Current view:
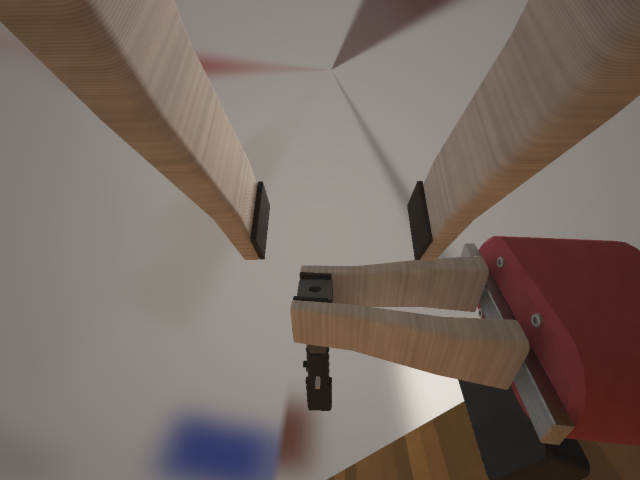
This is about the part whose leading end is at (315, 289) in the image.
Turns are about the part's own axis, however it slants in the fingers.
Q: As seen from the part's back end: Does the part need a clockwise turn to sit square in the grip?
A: No
